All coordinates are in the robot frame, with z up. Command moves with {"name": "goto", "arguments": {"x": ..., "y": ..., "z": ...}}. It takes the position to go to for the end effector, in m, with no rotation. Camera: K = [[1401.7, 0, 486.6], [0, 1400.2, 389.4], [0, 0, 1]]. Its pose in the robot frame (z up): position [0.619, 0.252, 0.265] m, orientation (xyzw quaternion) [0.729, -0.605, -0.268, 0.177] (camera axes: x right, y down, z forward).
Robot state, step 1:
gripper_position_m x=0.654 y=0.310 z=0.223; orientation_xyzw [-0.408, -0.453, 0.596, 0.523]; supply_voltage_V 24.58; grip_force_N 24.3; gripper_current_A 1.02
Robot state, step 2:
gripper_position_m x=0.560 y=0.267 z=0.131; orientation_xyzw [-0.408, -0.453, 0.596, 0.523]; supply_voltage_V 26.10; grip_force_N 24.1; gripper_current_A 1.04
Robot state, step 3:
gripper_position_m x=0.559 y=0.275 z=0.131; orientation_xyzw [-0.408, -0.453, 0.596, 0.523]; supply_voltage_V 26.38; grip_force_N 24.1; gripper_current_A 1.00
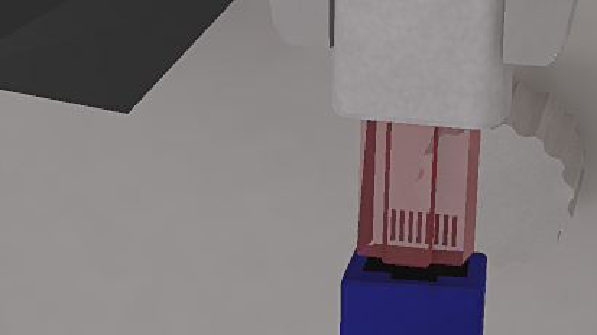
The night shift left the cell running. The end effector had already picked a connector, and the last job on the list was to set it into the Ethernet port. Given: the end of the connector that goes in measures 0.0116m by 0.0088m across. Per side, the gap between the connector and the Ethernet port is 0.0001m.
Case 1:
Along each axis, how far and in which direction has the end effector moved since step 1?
x=-0.095 y=-0.035 z=-0.092
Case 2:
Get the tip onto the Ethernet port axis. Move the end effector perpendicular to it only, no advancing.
{"name": "goto", "arguments": {"x": 0.557, "y": 0.276, "z": 0.125}}
